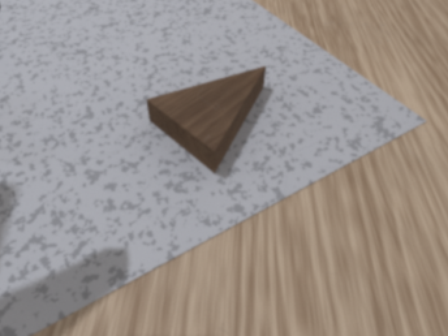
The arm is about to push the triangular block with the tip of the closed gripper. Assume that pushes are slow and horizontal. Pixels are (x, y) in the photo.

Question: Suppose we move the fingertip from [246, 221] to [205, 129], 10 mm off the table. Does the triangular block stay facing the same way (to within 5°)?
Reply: No.
